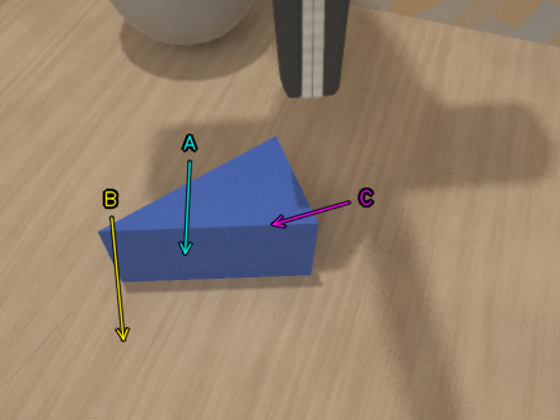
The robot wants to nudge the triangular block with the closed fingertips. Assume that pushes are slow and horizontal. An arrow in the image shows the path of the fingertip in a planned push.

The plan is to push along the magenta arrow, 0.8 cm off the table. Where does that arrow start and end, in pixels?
From (348, 202) to (273, 224)

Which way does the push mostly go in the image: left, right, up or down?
left

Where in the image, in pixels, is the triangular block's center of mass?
(235, 223)

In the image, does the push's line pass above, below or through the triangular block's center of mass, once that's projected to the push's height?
Through it

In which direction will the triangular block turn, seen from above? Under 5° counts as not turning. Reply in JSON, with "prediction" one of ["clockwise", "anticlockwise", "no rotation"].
{"prediction": "no rotation"}
